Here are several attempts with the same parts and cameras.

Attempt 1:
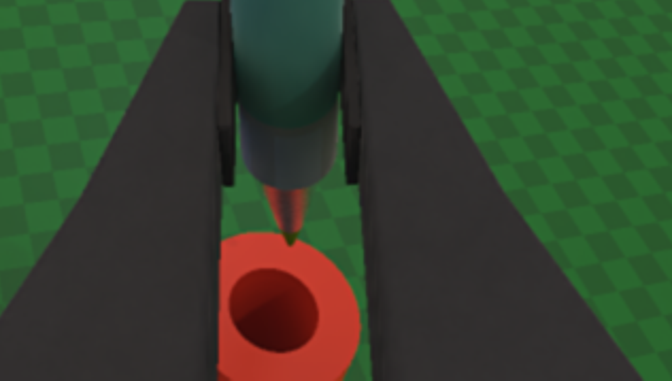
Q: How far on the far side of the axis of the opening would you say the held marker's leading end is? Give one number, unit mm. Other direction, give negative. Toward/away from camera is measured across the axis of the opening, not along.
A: +5.0

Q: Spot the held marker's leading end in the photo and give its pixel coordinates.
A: (290, 242)

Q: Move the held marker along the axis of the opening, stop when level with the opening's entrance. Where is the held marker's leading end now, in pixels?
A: (276, 280)

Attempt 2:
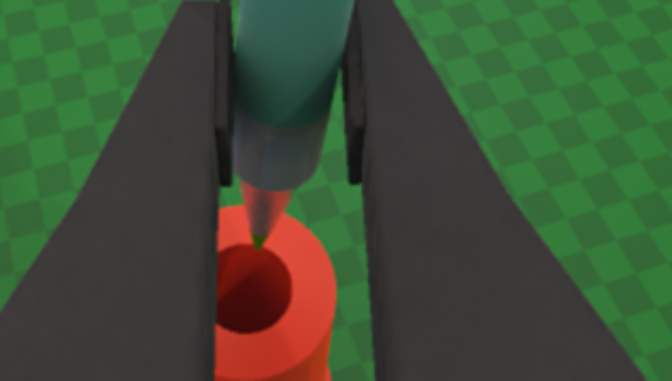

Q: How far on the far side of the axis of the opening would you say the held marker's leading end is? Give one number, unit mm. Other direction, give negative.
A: +4.7

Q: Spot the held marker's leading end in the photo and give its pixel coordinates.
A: (257, 246)

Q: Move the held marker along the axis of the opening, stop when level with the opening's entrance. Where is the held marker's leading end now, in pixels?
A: (257, 259)

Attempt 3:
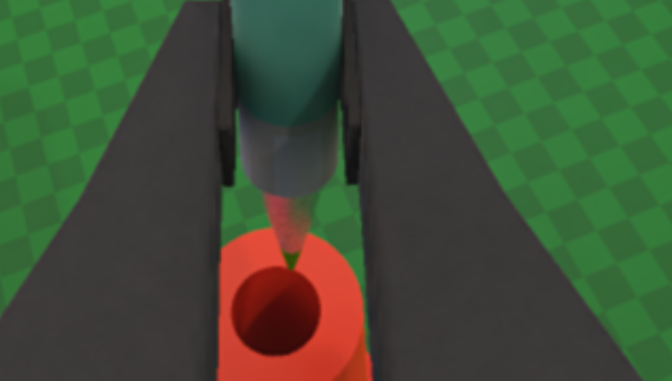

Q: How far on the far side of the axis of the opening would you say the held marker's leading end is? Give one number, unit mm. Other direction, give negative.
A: +0.4

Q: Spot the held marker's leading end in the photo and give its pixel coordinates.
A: (291, 266)

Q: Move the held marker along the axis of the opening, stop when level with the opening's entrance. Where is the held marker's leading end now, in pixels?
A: (297, 302)

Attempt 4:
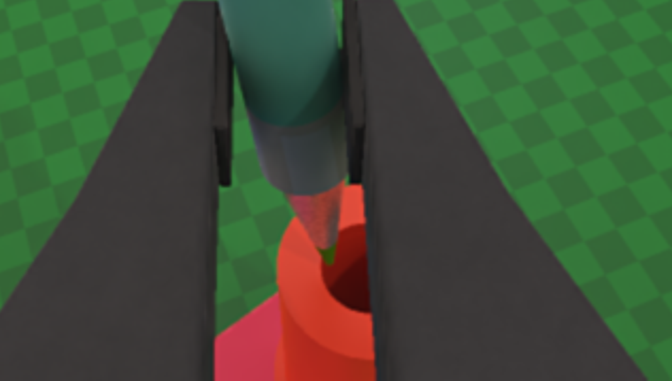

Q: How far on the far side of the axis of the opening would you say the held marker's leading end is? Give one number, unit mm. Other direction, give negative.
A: -0.5

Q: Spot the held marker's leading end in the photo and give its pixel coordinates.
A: (329, 261)

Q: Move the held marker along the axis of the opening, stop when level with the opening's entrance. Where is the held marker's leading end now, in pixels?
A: (329, 268)

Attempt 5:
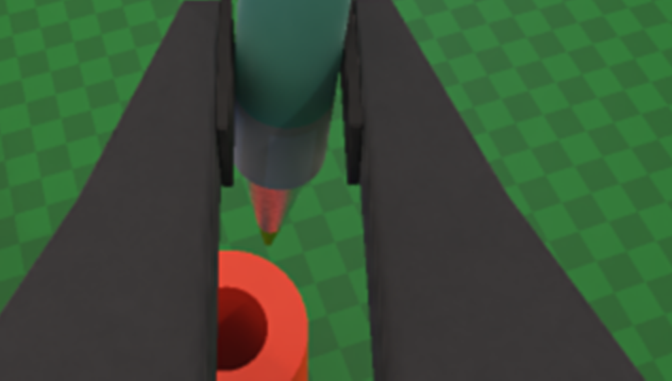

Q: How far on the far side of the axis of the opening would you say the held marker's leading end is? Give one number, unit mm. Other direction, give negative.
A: +1.7

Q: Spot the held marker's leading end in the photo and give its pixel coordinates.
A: (267, 242)

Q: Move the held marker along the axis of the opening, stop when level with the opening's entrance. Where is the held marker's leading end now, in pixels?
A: (271, 314)

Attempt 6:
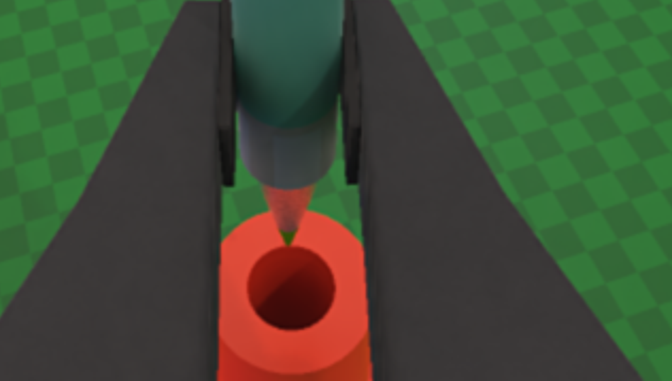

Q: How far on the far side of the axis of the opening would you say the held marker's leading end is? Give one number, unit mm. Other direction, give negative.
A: +0.5

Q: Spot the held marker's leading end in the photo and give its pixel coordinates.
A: (288, 241)

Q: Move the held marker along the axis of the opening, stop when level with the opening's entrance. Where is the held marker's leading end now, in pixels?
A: (289, 284)

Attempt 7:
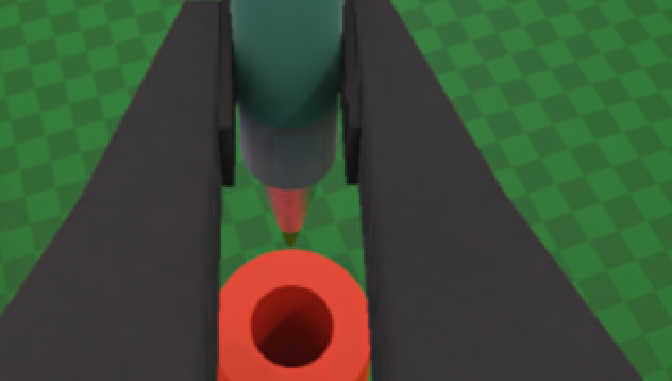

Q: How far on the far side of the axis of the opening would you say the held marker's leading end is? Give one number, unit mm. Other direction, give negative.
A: 0.0

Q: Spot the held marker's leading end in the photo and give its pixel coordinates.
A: (290, 242)

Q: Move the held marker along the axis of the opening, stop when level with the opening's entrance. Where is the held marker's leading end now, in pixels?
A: (291, 325)
